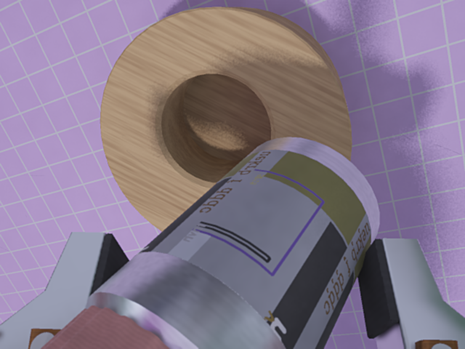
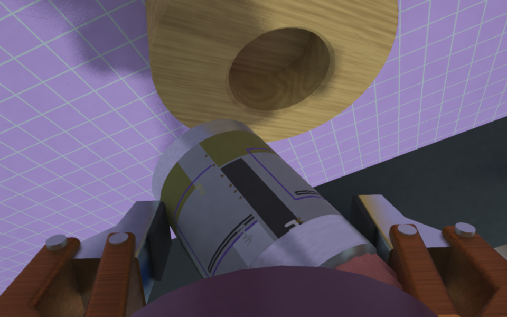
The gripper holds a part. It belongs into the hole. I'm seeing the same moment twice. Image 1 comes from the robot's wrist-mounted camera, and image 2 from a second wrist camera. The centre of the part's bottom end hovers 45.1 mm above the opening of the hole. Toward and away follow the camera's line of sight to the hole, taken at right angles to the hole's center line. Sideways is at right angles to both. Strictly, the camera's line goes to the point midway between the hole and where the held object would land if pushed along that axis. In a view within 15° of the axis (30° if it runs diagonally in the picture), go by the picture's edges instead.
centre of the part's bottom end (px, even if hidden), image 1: (306, 200)
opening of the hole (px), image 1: (213, 133)
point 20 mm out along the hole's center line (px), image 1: (199, 149)
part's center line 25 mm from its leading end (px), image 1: (264, 254)
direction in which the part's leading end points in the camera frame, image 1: [0.54, -0.49, 0.68]
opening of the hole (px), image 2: (280, 76)
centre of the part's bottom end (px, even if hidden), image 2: (206, 167)
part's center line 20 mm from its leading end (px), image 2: (234, 202)
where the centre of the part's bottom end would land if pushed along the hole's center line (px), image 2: (191, 83)
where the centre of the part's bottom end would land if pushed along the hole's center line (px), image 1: (311, 148)

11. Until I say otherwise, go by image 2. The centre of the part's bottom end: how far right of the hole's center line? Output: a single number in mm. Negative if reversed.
-39.1

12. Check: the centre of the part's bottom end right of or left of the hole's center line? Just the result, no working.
left

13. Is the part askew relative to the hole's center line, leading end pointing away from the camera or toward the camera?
away

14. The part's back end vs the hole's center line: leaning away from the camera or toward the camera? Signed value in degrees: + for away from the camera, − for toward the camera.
-7

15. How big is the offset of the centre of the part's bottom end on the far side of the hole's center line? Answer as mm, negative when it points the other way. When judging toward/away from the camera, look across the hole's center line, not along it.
-10.6

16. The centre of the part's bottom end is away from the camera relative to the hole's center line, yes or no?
no
